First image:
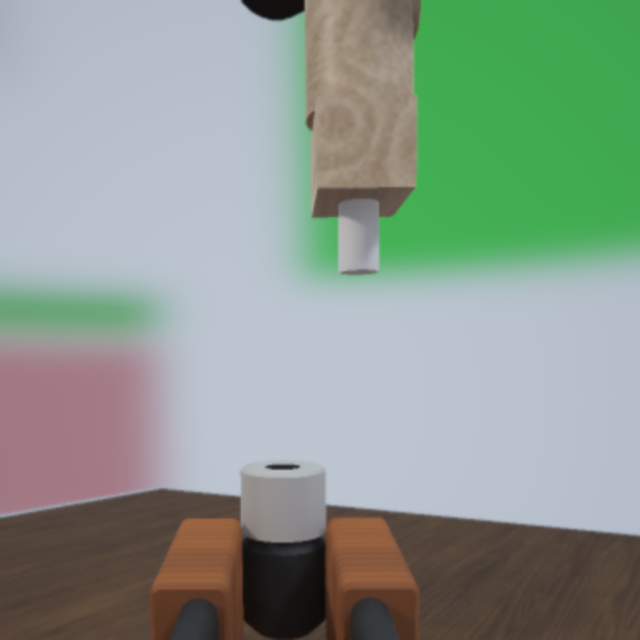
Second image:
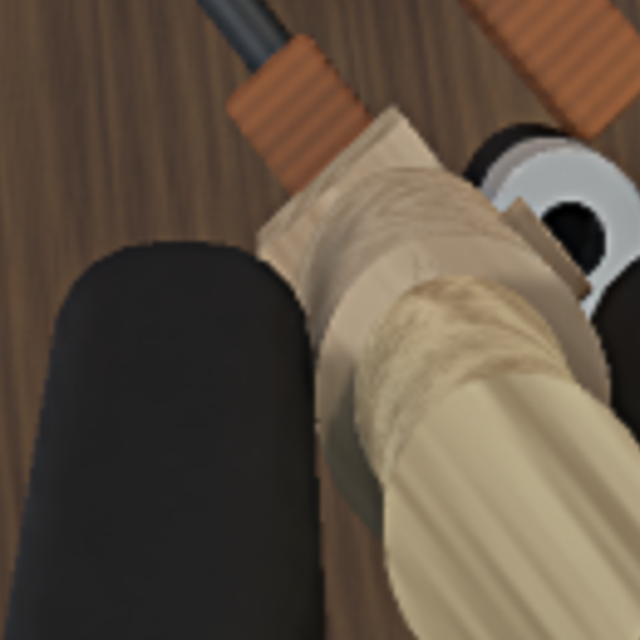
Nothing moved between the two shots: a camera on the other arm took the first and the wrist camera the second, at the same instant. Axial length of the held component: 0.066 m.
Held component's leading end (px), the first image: (358, 272)

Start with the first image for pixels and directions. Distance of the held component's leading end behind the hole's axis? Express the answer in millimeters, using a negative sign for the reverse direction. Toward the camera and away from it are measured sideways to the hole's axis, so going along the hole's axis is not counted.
-11.4

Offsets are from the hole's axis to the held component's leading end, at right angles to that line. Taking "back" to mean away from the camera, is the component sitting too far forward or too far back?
too far forward
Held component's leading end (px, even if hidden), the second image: (393, 246)
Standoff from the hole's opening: 26.3 mm
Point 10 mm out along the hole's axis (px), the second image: (592, 260)
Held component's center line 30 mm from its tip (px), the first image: (358, 20)
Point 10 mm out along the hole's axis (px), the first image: (282, 398)
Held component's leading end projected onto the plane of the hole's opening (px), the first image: (359, 482)
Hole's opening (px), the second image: (571, 240)
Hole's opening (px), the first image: (282, 466)
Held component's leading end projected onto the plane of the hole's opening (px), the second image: (370, 196)
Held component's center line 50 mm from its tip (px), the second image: (474, 423)

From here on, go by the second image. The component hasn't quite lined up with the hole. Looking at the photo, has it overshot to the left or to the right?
It has overshot to the left.

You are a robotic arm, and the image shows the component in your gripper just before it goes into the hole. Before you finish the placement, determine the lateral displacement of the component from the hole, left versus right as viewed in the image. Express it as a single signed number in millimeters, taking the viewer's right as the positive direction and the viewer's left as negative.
-15.1 mm
